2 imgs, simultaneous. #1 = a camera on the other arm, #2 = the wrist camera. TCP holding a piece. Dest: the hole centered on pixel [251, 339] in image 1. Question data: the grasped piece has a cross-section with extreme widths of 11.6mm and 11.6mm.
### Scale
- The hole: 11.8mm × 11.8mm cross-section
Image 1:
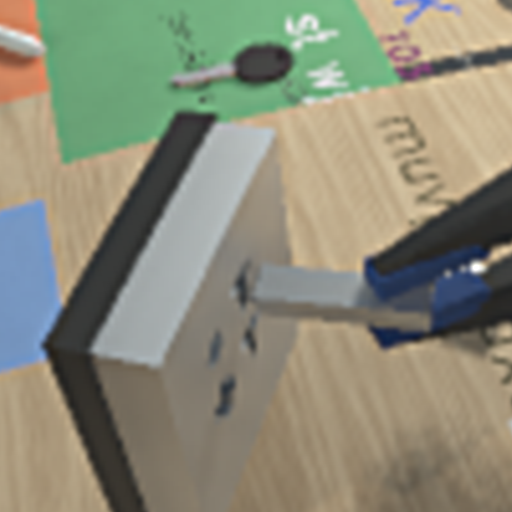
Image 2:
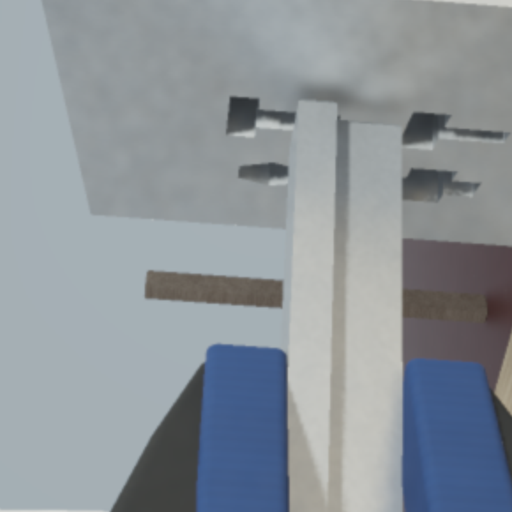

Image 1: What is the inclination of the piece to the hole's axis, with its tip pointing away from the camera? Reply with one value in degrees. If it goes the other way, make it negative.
-5
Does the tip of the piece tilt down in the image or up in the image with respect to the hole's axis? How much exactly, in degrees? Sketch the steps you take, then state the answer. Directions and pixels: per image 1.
Tip at (258, 295)
30 mm back along its center line: (374, 306)
If it were straight, that would be at (371, 316)
The difference has a component of 11.2 px up in the image
At about 3.97 px/mm, that's 11.2 / 3.97 = 2.8 mm
Its rear end leans asin(2.8 / 30) = 5° that way, so its tip points down in the image
Answer: 5° down
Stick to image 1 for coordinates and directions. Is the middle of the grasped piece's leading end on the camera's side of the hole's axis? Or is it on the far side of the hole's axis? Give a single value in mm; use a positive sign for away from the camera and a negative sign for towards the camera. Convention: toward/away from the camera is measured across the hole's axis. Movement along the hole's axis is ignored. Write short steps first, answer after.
Image 1: tip at (258, 295), hole at (251, 339)
Image 2: tip at (346, 125), hole at (455, 134)
Let g be the gap along the axis, d the offset away from image 1's camera, and s the offset downward in image 1
s ≈ -11.6 mm
In image 1 it looks -0.5 mm out along the axis: 0.96 g + 0.29 d + 0.01 s = -0.5
In image 2 it looks -11.9 mm across the axis (right is positive): 0.89 d + 0.45 s = -11.9
Solving: g = 1.9 mm, d = -7.5 mm
Answer: -7.5
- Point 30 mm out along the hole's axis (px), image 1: (361, 361)
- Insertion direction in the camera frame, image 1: [-0.96, -0.21, 0.18]
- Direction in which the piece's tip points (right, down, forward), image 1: [-0.99, -0.11, 0.11]
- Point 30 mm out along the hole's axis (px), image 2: (453, 399)
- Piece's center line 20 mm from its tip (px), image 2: (343, 298)
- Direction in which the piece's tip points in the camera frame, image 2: [0.04, -0.89, 0.45]
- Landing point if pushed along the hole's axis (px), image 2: (347, 110)
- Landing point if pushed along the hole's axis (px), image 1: (251, 294)
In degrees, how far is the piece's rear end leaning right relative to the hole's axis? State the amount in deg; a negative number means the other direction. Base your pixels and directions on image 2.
1
